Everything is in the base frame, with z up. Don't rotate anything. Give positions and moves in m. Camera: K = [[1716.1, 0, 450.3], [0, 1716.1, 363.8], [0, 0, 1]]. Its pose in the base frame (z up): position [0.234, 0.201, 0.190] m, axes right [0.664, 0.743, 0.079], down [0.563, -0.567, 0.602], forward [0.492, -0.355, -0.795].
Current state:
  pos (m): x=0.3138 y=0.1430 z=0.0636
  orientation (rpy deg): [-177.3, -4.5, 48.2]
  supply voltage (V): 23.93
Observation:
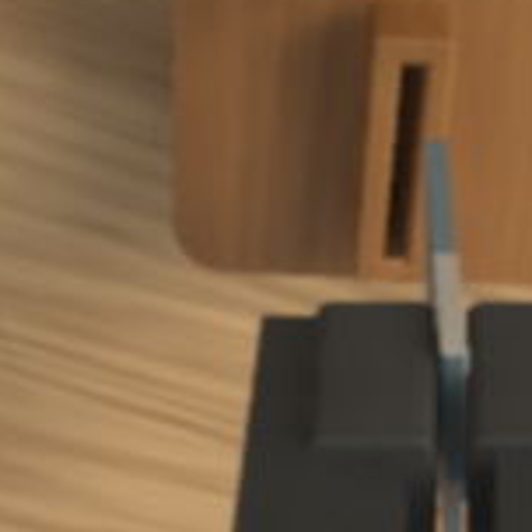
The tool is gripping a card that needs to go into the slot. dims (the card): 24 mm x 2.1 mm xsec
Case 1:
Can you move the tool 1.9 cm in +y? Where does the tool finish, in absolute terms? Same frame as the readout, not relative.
x=0.3138 y=0.1620 z=0.0636
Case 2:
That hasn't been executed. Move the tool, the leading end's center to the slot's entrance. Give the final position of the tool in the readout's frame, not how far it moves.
x=0.3111 y=0.1418 z=0.0522
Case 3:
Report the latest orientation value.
[-177.3, -4.5, 48.2]
